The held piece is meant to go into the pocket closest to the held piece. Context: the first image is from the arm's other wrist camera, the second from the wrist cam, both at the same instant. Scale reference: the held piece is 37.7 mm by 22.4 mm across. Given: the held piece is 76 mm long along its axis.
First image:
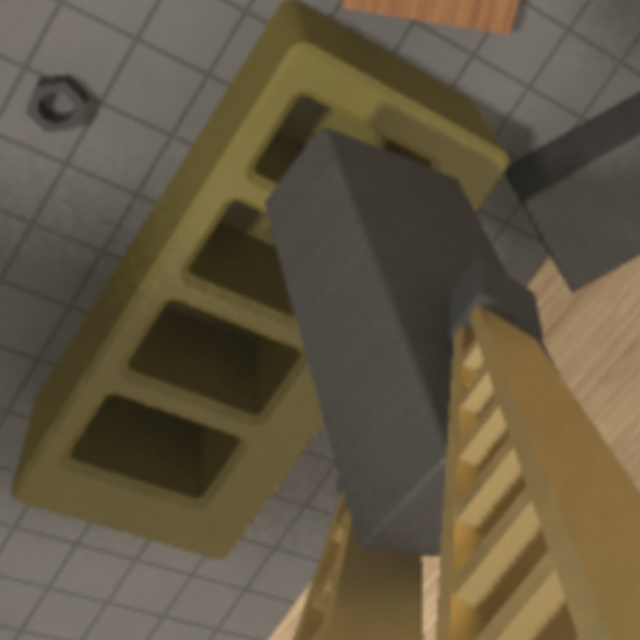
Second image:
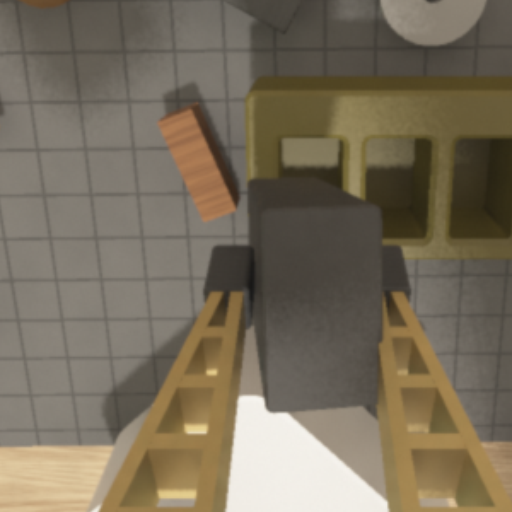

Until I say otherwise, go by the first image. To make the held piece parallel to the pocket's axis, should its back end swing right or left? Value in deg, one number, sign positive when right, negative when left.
-4

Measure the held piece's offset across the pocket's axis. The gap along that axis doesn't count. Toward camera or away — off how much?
9.3 mm toward the camera.

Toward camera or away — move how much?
9.3 mm away from the camera.

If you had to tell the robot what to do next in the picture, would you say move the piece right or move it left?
I'd say move it left.

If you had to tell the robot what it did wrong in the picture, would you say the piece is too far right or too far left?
I'd say it's too far right.

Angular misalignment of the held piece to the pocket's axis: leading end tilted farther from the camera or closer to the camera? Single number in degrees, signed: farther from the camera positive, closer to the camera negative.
-16

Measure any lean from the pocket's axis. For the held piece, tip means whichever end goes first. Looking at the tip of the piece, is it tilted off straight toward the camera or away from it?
Toward
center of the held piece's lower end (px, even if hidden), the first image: (364, 191)
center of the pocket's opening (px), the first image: (345, 170)
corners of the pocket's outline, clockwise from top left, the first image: (302, 95), (436, 166), (385, 239), (250, 175)
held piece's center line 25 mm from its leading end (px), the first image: (398, 276)
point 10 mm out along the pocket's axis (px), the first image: (351, 189)
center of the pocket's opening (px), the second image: (310, 192)
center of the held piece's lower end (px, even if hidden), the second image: (284, 237)
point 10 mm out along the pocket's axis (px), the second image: (310, 201)
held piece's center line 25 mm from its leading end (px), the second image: (293, 253)
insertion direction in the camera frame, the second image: [0.00, -0.27, 0.96]
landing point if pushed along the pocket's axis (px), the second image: (287, 204)
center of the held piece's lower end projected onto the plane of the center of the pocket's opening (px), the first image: (347, 134)
